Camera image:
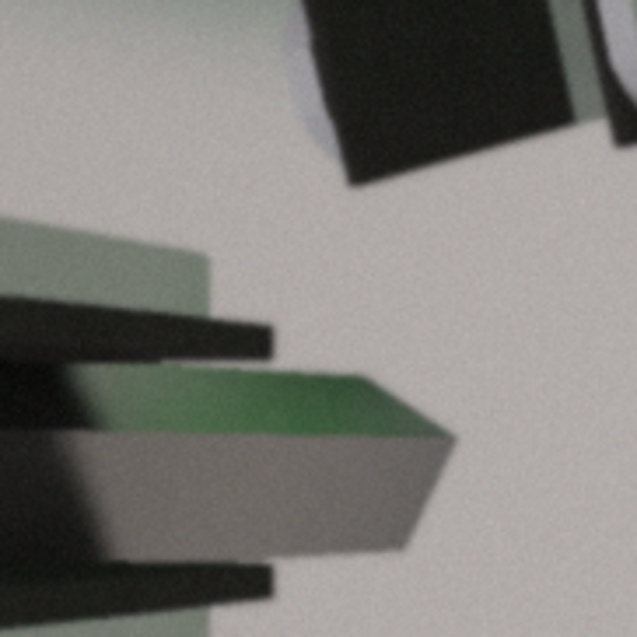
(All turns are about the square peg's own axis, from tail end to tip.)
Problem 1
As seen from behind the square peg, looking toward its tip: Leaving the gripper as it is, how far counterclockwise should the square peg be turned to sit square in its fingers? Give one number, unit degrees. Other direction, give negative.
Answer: 29.5
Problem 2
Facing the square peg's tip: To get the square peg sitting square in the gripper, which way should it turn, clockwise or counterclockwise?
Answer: Clockwise
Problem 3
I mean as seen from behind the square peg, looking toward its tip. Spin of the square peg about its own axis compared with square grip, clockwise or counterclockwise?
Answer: Clockwise
